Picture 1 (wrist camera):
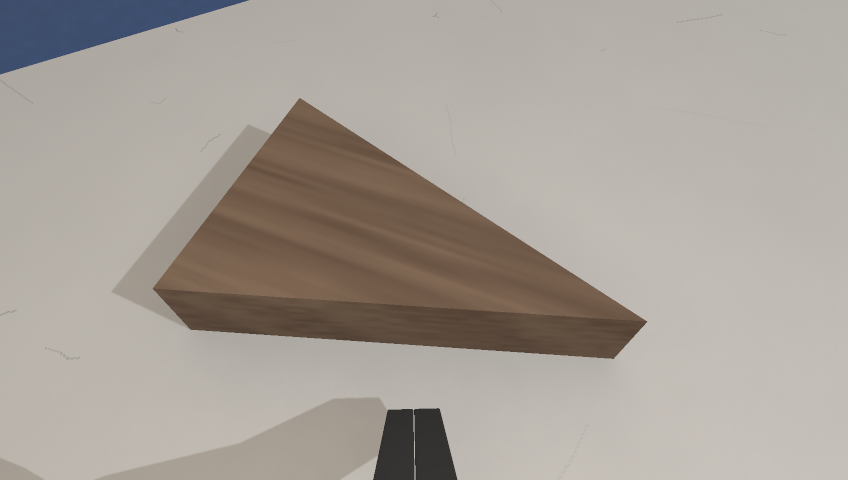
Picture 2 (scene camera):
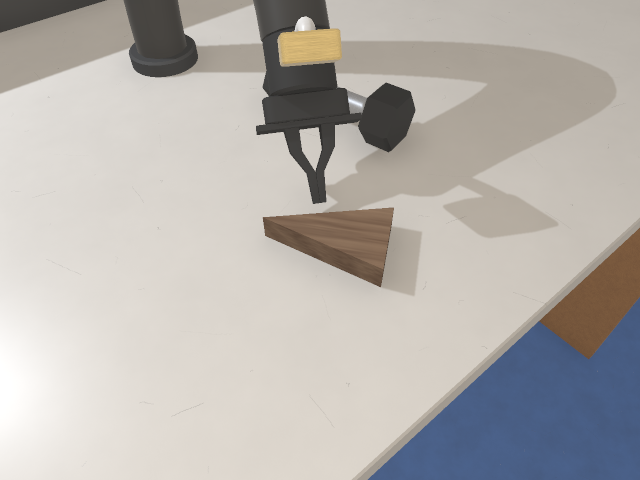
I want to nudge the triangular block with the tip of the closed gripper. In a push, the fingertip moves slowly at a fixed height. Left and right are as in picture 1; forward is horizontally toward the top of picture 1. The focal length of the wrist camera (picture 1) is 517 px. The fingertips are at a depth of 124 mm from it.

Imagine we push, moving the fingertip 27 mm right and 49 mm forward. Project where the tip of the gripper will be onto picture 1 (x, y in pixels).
[508, 254]

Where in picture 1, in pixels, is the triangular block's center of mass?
[362, 248]

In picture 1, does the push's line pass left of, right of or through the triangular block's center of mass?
Right of it

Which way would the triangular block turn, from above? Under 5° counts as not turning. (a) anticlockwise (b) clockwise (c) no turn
a

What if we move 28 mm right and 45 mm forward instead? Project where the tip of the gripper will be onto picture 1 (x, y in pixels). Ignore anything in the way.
[511, 266]

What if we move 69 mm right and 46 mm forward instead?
[653, 264]
